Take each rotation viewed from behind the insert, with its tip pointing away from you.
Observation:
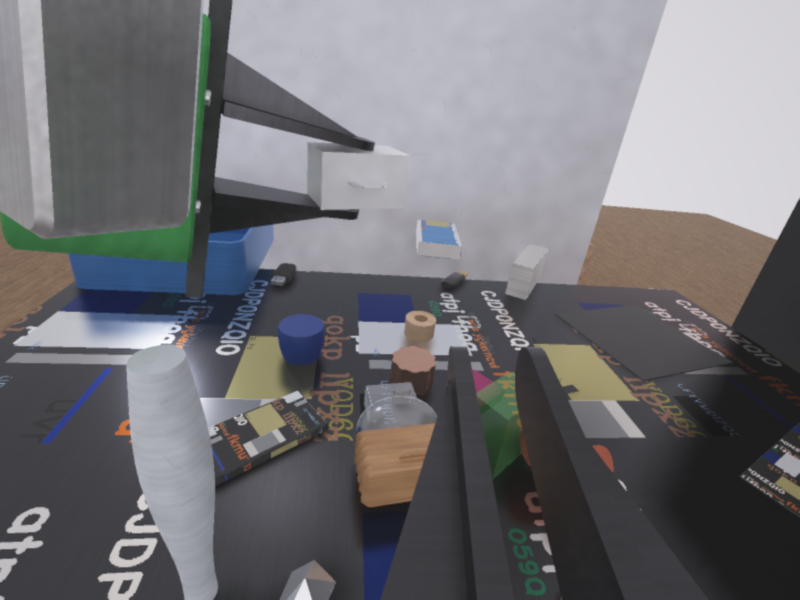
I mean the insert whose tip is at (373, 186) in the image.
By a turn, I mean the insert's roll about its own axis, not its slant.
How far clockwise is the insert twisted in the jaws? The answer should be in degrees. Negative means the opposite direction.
+10
